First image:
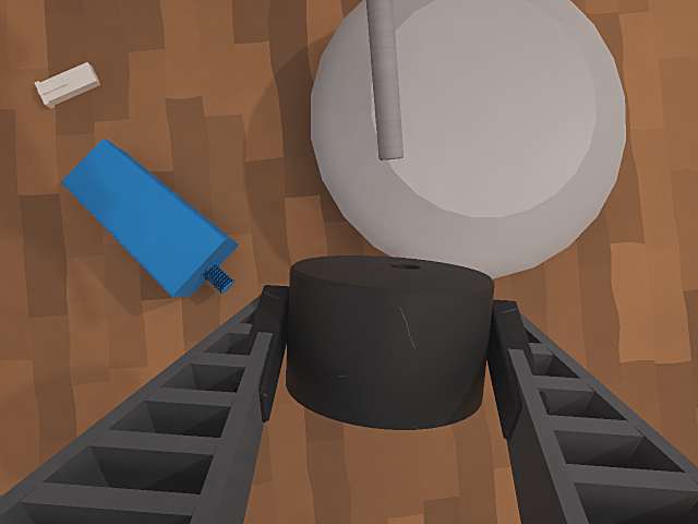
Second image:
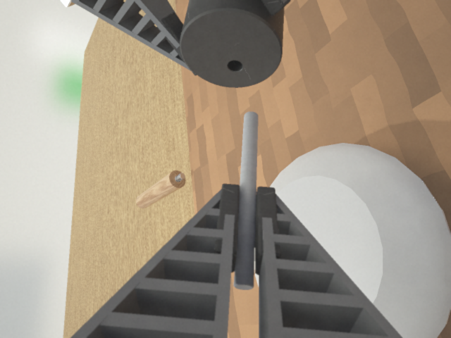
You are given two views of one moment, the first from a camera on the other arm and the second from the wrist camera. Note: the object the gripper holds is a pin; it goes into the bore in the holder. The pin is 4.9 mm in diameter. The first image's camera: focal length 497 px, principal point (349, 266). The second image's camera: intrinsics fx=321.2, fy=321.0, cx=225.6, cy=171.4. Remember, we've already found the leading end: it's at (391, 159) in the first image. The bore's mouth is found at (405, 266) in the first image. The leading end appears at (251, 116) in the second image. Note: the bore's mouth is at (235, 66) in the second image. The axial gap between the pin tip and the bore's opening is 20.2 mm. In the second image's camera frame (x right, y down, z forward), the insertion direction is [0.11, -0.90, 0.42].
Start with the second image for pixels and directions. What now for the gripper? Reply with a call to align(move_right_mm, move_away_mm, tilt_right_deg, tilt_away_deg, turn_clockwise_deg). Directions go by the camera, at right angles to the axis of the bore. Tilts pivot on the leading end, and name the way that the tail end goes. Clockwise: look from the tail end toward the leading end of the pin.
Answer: align(-7.6, -1.5, -1, 10, 0)
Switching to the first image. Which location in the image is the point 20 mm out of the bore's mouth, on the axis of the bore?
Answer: (413, 158)
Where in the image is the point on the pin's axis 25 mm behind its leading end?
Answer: (381, 21)
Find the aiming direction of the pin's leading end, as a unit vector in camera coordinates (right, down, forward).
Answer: [0.10, 0.97, 0.24]
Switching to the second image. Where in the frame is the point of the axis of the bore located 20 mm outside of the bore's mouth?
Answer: (229, 110)
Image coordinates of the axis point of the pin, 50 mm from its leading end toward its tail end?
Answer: (245, 255)
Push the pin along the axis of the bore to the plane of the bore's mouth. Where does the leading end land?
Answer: (255, 71)
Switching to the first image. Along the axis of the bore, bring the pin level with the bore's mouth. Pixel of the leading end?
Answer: (384, 260)
